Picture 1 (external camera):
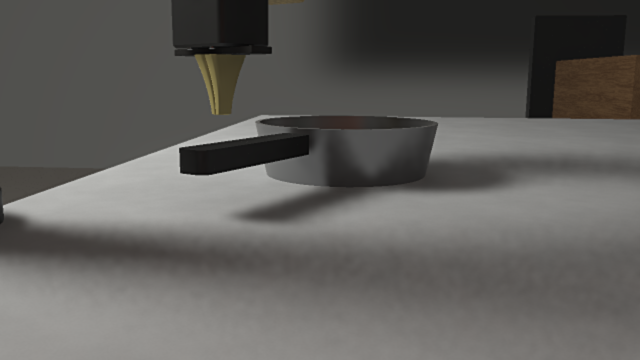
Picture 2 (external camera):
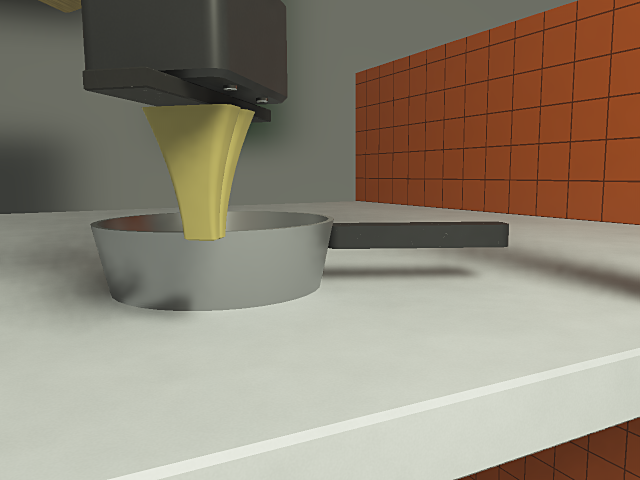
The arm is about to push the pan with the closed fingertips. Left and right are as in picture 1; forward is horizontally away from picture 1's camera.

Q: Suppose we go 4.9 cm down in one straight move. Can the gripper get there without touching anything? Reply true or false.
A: false
